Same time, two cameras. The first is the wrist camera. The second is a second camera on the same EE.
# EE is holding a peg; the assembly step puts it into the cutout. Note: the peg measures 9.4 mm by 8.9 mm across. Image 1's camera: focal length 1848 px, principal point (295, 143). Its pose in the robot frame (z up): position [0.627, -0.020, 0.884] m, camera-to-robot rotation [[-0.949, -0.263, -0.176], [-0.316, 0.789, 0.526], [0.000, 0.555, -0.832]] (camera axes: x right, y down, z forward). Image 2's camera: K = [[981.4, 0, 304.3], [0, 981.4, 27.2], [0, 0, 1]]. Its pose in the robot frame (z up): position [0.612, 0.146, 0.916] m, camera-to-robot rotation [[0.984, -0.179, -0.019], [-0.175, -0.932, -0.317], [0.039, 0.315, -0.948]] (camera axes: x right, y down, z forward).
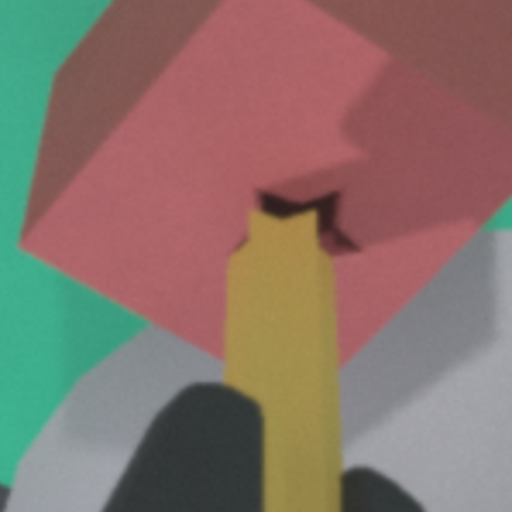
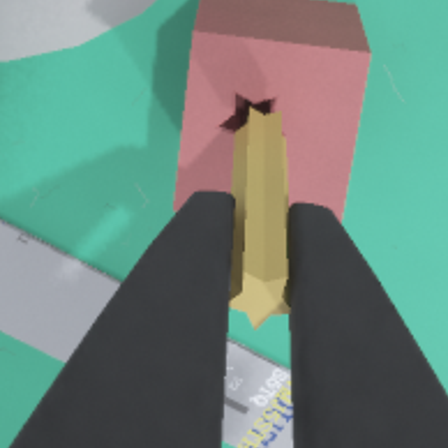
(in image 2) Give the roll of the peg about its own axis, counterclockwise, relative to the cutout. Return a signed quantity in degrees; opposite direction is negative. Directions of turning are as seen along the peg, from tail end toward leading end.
-1
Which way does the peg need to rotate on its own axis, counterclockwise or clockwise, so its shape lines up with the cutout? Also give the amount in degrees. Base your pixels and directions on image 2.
counterclockwise, 1°
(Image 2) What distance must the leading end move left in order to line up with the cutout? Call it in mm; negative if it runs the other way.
1.9
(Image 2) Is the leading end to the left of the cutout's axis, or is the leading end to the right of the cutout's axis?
right
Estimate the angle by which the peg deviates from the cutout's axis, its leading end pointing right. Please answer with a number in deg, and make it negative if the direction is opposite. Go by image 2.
0
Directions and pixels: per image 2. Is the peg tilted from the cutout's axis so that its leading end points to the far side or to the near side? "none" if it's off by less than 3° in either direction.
none
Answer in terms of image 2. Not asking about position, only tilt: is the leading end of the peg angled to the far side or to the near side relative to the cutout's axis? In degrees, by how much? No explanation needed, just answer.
near side, 1°
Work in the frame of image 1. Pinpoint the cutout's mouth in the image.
(298, 237)
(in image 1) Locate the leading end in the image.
(281, 246)
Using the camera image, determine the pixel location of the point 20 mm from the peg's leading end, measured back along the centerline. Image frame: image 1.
(282, 392)
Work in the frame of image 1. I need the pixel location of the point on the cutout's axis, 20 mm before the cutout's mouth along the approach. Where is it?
(299, 384)
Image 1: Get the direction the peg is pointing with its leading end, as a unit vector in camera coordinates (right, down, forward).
[-0.01, -0.54, 0.84]
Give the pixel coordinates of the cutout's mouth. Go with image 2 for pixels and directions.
(251, 121)
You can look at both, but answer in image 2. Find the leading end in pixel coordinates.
(261, 128)
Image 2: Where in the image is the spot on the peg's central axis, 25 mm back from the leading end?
(261, 197)
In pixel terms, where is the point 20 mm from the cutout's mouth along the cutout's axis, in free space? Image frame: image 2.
(250, 170)
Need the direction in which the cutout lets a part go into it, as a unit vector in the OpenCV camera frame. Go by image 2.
[-0.04, -0.31, 0.95]
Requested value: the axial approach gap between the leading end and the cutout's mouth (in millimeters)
2.7 mm
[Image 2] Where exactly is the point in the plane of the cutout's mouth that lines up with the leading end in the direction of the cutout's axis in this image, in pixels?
(261, 122)
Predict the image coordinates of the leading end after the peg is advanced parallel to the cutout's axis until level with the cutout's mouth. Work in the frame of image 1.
(281, 227)
